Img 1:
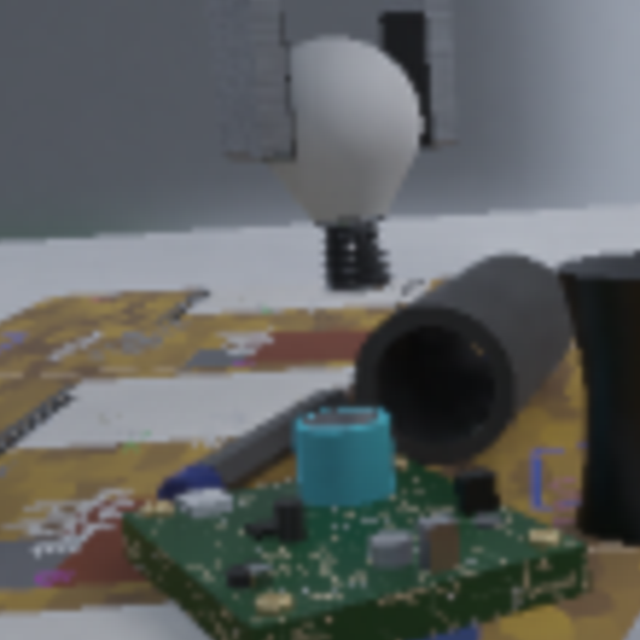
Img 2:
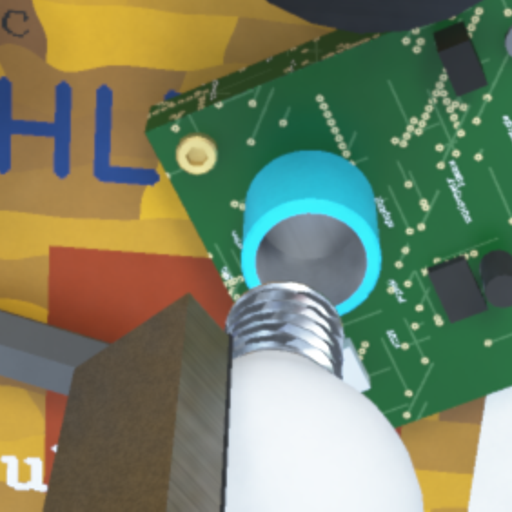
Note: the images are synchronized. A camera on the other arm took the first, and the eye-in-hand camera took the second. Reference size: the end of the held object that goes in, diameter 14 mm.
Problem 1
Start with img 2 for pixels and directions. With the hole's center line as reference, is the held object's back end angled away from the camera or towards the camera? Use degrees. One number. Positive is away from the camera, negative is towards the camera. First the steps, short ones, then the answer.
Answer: Leading end at (284, 329)
20 mm back along its center line: (270, 442)
If it were straight, that would be at (283, 436)
The difference has a component of 6.2 px away from the camera
At about 8.17 px/mm, that's 6.2 / 8.17 = 0.8 mm
Its back end leans asin(0.8 / 20) = 2° that way, so its leading end points towards the camera
=> 2

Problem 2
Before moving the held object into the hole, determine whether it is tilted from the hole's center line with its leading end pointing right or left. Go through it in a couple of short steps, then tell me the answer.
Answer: Leading end at (284, 329)
20 mm back along its center line: (270, 442)
If it were straight, that would be at (283, 436)
The difference has a component of 12.4 px left
At about 9.85 px/mm, that's 12.4 / 9.85 = 1.3 mm
Its back end leans asin(1.3 / 20) = 4° that way, so its leading end points right
=> right

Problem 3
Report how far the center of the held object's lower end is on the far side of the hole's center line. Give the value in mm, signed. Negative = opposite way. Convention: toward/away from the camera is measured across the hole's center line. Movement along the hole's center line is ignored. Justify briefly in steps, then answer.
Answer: Img 2: leading end at (284, 329), hole at (311, 262)
Img 1: leading end at (358, 290), hole at (341, 418)
Let g be the gap along the axis, d the offset away from img 2's camera, and s the offset to the right in img 2
s ≈ -3.2 mm
In img 2 it looks 7.5 mm out along the axis: 0.5 g + 0.87 d + 0.01 s = 7.5
In img 1 it looks 24.3 mm out along the axis: 0.97 g + 0.01 d - 0.23 s = 24.3
Solving: g = 24.3 mm, d = -5.3 mm
=> -5.3
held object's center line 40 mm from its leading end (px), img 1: (332, 78)
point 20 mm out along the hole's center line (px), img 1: (332, 316)
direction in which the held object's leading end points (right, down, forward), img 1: [0.08, 0.98, 0.18]
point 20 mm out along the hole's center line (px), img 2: (312, 347)
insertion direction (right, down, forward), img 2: [0.02, -0.38, 0.92]
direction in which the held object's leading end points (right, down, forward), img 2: [0.08, -0.42, 0.91]
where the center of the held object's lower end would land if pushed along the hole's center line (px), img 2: (286, 227)
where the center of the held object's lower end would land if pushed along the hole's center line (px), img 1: (368, 412)

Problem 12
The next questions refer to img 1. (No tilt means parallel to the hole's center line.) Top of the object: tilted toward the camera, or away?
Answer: Away

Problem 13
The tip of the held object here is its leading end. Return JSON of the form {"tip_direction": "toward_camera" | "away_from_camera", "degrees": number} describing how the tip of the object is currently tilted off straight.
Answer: {"tip_direction": "toward_camera", "degrees": 4}

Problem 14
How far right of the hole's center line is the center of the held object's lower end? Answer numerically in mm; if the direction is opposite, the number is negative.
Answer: 5.3
